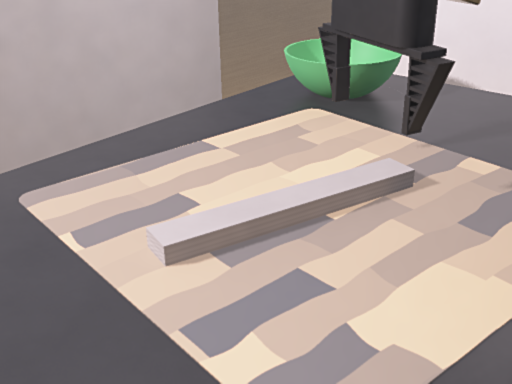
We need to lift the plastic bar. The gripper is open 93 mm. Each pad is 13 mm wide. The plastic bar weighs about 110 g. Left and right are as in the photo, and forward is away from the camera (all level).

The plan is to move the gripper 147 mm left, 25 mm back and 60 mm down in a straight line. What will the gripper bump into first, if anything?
The plastic bar
